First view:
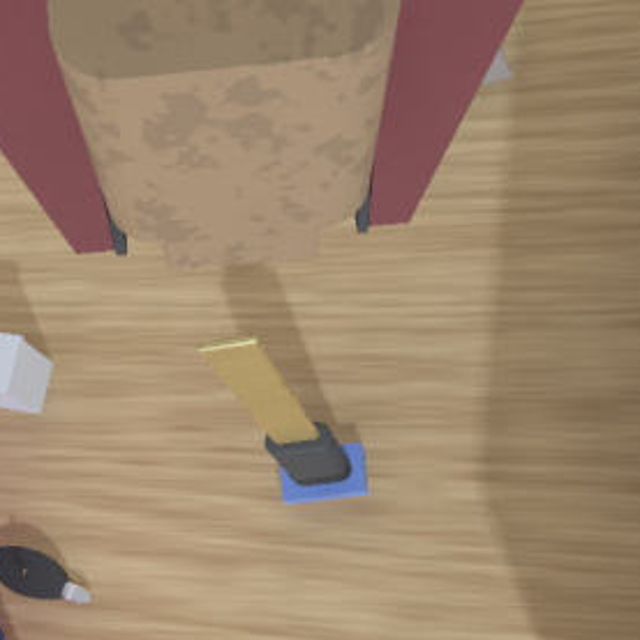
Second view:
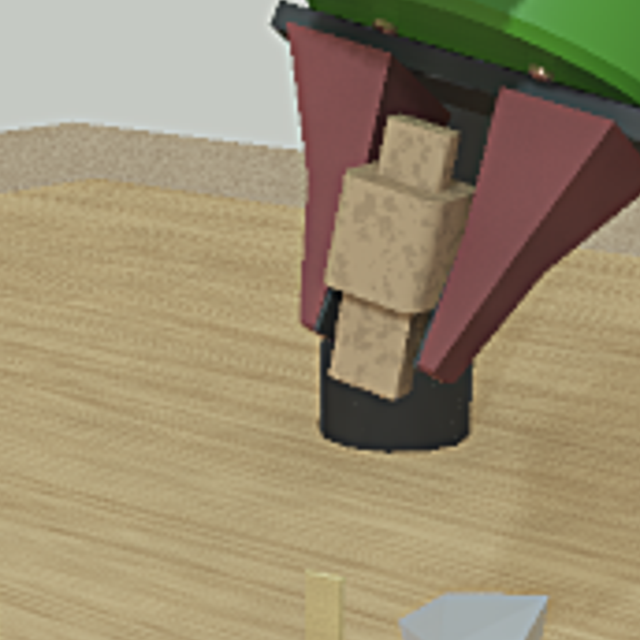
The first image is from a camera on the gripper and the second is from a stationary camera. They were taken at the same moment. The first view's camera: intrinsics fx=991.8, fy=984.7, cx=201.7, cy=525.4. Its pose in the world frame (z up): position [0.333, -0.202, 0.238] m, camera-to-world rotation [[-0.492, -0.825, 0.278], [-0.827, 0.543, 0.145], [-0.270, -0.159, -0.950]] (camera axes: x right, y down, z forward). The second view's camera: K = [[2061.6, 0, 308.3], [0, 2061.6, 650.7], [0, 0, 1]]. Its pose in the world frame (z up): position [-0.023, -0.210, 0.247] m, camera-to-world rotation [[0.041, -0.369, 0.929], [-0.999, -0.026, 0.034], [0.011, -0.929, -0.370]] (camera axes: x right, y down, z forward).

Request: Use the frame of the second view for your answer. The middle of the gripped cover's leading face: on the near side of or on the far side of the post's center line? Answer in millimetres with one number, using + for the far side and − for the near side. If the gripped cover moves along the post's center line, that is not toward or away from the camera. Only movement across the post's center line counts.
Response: -11.0
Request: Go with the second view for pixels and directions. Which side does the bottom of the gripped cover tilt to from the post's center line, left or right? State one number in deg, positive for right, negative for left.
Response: -10
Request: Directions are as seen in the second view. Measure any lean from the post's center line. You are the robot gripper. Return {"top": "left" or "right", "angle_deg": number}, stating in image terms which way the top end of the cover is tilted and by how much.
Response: {"top": "right", "angle_deg": 10}
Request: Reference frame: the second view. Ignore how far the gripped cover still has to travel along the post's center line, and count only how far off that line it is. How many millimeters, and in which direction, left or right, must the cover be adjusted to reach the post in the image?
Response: 8.4 mm, left
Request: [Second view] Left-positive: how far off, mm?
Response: -8.4 mm
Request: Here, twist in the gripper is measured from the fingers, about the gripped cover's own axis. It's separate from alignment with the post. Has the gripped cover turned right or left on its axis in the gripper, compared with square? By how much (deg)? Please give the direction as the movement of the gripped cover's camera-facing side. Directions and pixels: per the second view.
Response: 0 deg
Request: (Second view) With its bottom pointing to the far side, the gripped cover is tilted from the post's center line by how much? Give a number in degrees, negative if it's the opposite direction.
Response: 5
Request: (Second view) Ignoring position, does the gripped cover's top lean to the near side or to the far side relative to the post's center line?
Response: Near side
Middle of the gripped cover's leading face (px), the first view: [240, 232]
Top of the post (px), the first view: [225, 342]
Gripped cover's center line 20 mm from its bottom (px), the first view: [231, 121]
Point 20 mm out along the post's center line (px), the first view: [188, 291]
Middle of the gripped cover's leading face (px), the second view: [369, 384]
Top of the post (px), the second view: [325, 574]
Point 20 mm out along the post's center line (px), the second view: [326, 485]
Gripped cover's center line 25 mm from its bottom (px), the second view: [394, 266]
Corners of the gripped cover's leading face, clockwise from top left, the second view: [327, 376], [344, 368], [410, 393], [393, 401]
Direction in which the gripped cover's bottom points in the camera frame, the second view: [-0.19, 0.87, 0.45]
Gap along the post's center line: 44.7 mm
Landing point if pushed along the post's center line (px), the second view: [364, 592]
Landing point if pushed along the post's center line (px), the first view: [311, 365]
